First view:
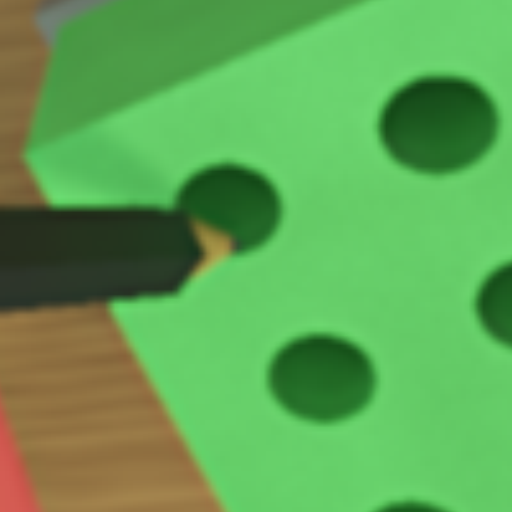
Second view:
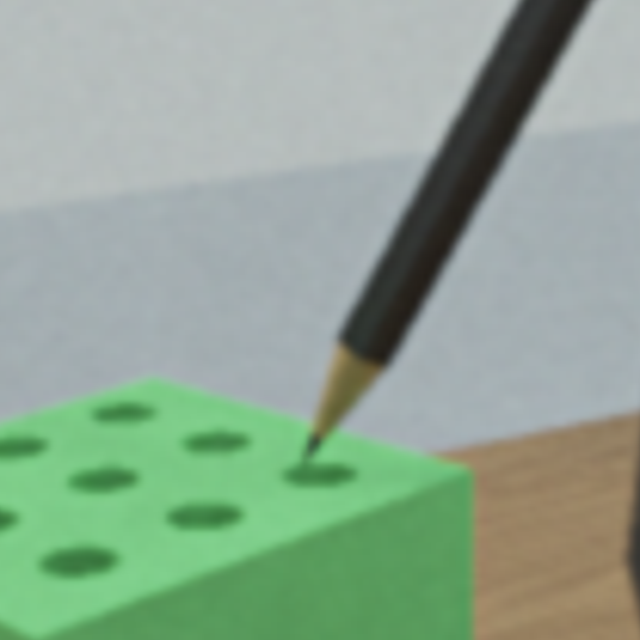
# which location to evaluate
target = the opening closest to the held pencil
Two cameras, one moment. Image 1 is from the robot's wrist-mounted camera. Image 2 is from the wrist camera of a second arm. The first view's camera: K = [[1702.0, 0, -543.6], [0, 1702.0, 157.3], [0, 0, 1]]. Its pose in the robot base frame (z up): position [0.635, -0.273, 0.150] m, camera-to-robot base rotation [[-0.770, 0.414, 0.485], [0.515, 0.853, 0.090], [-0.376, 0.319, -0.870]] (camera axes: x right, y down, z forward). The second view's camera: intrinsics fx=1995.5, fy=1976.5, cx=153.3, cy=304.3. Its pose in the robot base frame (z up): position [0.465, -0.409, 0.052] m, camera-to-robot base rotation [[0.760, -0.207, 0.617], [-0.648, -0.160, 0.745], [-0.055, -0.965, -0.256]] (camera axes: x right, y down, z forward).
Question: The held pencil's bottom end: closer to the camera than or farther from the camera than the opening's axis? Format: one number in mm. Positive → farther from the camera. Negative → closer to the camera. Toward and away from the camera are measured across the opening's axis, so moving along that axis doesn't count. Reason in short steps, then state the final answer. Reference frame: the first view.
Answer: The first view: leading end at (235, 245), opening at (227, 210)
The second view: leading end at (305, 459), opening at (318, 474)
Let g be the gap along the axis, d the offset away from the first view's camera, and s the offset to the right in the first view
s ≈ 0.6 mm
In the first view it looks 4.1 mm out along the axis: 0.35 g + 0.94 d = 4.1
In the second view it looks 2.3 mm out along the axis: 0.94 g + 0.32 d - 0.12 s = 2.3
Solving: g = 1.2 mm, d = 3.9 mm
=> 3.9
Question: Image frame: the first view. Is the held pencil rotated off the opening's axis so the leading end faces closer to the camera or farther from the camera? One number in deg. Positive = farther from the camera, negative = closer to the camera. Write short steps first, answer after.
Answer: Leading end at (235, 245)
50 mm back along its center line: (27, 256)
If it were straight, that would be at (247, 449)
The difference has a component of 165.3 px closer to the camera
At about 10.05 px/mm, that's 165.3 / 10.05 = 16.4 mm
Its back end leans asin(16.4 / 50) = 19° that way, so its leading end points farther from the camera
=> 19
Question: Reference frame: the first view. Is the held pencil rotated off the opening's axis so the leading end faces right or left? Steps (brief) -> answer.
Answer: Leading end at (235, 245)
50 mm back along its center line: (27, 256)
If it were straight, that would be at (247, 449)
The difference has a component of 209.3 px left
At about 11.75 px/mm, that's 209.3 / 11.75 = 17.8 mm
Its back end leans asin(17.8 / 50) = 21° that way, so its leading end points right
=> right
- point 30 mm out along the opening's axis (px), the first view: (232, 314)
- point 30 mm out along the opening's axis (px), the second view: (311, 283)
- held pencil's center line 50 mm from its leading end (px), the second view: (454, 186)
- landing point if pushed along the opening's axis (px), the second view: (305, 467)
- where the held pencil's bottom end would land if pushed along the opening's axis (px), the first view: (234, 241)
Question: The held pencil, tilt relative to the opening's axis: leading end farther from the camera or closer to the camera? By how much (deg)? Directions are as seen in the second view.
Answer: farther, 11°
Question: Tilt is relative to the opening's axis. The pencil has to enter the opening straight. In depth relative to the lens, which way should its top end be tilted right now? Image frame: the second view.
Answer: Away from the lens
